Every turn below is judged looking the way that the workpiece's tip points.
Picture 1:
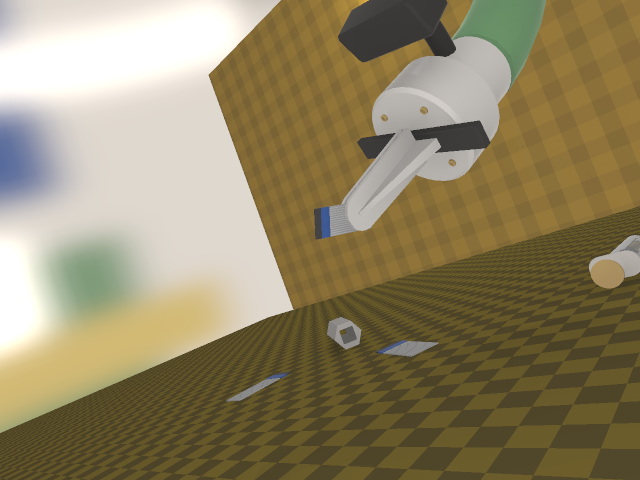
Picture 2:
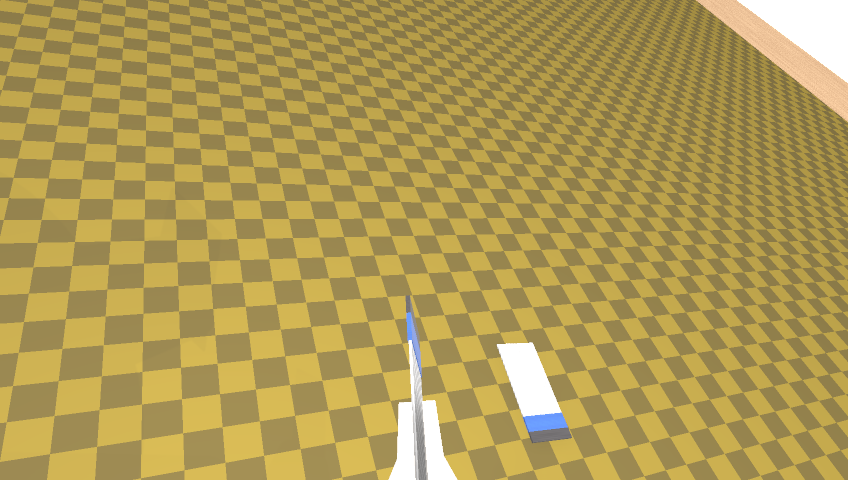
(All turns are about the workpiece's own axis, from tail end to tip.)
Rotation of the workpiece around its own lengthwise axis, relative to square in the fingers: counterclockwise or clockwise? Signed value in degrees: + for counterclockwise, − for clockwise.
5

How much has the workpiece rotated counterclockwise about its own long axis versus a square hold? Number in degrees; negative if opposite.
5
